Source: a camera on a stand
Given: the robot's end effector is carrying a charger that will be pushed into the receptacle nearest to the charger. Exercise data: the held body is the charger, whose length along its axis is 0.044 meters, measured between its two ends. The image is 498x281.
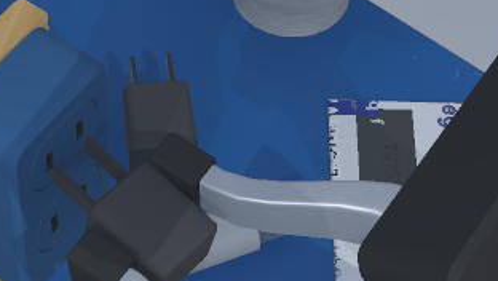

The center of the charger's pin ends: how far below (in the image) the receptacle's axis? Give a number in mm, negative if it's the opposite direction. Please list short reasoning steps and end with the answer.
Tip at [69, 156], receptacle at [64, 145]
Gap along the axis ≈ 1.3 mm
Pushed straight in, it lands at [65, 154]
Its miss has a component of 7.6 px toward the bottom of the picture
Scale that way ≈ 3.76 px/mm
Offset = 7.6 / 3.76 = 2.0 mm
Answer: 2.0
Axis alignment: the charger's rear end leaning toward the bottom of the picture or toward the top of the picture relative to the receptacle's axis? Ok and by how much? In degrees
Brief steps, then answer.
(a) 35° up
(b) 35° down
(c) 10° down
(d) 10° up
Tip at [69, 156]
30 mm back along its center line: [149, 230]
If it were straight, that would be at [158, 213]
The difference has a component of 19.7 px toward the bottom of the picture
At about 3.83 px/mm, that's 19.7 / 3.83 = 5.1 mm
Its rear end leans asin(5.1 / 30) = 10° that way, so its tip points toward the top of the picture
Answer: c
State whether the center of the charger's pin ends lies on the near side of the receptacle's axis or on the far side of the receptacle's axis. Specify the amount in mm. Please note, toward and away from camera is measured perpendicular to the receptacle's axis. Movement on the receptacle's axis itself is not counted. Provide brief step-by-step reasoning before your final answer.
Tip at [69, 156], receptacle at [64, 145]
Gap along the axis ≈ 1.3 mm
Pushed straight in, it lands at [65, 154]
Its miss has a component of 5.3 px to the far side
Scale that way ≈ 1.42 px/mm
Offset = 5.3 / 1.42 = 3.7 mm
Answer: far side, 3.7 mm
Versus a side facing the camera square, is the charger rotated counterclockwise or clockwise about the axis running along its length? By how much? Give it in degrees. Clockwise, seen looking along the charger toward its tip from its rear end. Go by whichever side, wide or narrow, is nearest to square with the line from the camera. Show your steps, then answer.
Across its tip, its midline runs from [50, 173] to [87, 141]
Square to the camera, that would run from [51, 176] to [87, 137]
So it's rolled about 24° clockwise
Answer: clockwise, 24°
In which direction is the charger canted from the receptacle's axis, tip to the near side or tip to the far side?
near side
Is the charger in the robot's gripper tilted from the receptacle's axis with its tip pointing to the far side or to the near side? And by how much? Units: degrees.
near side, 6°
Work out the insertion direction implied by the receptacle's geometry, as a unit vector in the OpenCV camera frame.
[-0.82, -0.46, 0.35]
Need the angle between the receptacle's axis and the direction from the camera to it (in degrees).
67°
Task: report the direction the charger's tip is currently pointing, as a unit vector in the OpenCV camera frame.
[-0.73, -0.62, 0.27]
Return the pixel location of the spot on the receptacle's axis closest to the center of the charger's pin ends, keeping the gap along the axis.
[68, 147]
